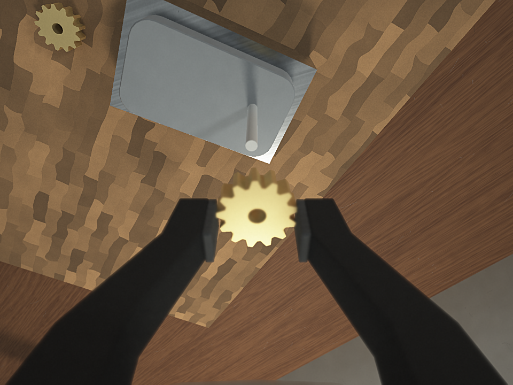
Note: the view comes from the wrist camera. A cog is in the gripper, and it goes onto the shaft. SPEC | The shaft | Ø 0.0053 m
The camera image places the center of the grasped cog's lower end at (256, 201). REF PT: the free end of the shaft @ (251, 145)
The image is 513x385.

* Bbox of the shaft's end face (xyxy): [245, 140, 257, 151]
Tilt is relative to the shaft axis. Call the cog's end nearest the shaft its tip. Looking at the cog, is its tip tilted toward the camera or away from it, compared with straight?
away
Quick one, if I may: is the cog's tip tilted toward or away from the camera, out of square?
Away
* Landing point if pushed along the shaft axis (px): (256, 143)
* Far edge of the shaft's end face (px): (251, 151)
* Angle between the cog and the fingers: 4.1 degrees
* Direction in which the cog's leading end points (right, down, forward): [-0.04, -0.53, 0.85]
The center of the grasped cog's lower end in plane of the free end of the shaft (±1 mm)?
No
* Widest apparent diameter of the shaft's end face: 12 px
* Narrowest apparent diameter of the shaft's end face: 11 px
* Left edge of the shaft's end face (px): (245, 145)
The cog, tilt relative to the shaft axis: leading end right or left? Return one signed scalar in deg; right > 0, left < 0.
-2.4
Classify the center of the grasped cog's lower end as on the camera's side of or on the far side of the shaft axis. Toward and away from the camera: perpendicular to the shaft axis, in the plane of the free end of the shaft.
Camera's side
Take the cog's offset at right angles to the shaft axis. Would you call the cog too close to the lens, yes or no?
Yes
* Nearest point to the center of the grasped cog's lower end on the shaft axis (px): (249, 203)
